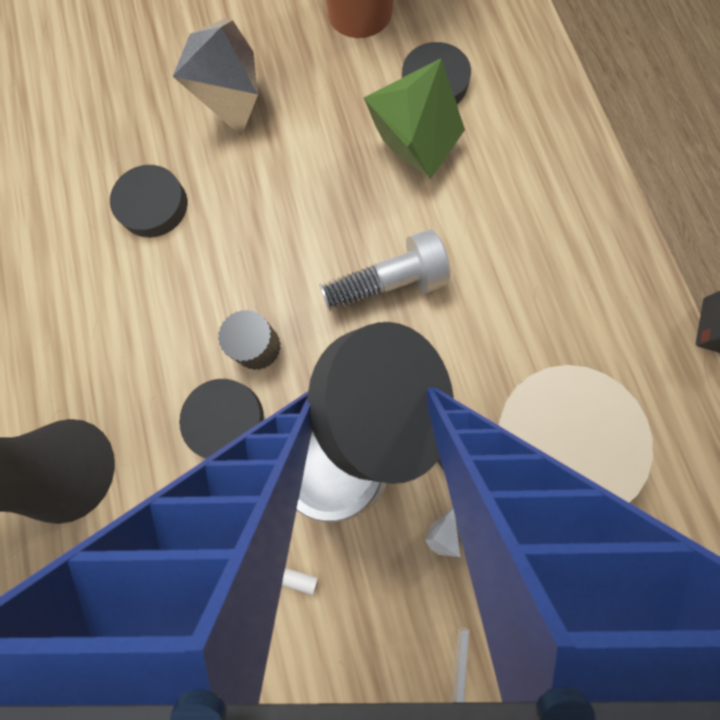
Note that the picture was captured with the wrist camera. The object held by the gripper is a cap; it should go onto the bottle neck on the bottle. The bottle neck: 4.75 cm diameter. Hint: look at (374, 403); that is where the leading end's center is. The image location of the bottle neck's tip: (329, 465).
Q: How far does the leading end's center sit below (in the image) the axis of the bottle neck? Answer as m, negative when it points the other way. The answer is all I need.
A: -0.0223
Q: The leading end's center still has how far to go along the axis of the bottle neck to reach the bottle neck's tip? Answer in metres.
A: Unclear from nearly end-on: roughly 0.0360 to 0.0570 m. A side view would settle it.
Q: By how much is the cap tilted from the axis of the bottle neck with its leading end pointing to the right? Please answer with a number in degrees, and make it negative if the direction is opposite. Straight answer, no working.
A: -35
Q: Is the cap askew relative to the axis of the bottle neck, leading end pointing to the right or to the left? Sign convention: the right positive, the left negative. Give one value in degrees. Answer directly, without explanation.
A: -35
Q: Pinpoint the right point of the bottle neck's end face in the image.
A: (381, 465)
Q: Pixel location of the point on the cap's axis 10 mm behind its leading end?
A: (393, 400)
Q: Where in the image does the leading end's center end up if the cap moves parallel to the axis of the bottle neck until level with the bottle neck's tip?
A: (374, 414)
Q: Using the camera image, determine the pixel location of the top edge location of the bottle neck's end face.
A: (330, 413)
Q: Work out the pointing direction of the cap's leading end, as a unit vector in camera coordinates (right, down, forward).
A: [-0.55, 0.15, 0.82]
